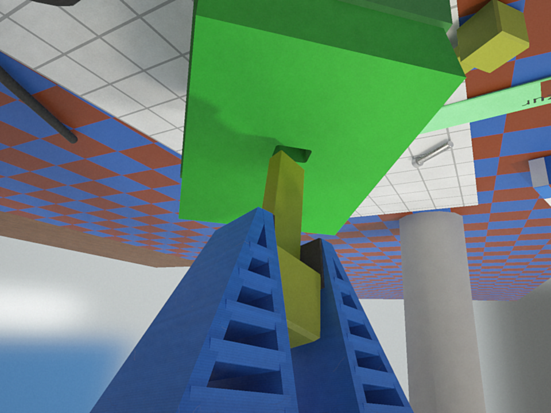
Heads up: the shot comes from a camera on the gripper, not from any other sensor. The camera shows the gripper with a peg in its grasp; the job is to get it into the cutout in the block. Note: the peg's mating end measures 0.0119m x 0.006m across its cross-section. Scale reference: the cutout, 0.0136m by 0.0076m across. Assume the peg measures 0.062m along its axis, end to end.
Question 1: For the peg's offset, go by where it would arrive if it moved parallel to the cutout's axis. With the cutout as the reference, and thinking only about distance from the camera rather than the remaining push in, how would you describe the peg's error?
Closer to the camera than the target

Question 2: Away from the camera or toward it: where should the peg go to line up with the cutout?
Away from it

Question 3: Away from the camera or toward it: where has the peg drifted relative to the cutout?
Toward it

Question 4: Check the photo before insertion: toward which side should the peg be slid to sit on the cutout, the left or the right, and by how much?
The right, 1.8 mm

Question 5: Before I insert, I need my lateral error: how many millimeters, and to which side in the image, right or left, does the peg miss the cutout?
1.8 mm, left

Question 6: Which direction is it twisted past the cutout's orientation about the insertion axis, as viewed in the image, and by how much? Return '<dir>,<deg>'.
clockwise,30.0

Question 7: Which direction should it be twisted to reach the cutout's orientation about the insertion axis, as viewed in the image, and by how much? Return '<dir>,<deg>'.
counterclockwise,30.0

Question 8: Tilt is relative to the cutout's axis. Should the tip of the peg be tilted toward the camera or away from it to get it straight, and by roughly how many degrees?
Toward the camera, 10.7°

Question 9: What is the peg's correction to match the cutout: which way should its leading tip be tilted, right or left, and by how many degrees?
Left, 5.8 degrees

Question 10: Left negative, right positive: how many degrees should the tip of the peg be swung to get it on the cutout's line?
-5.8°
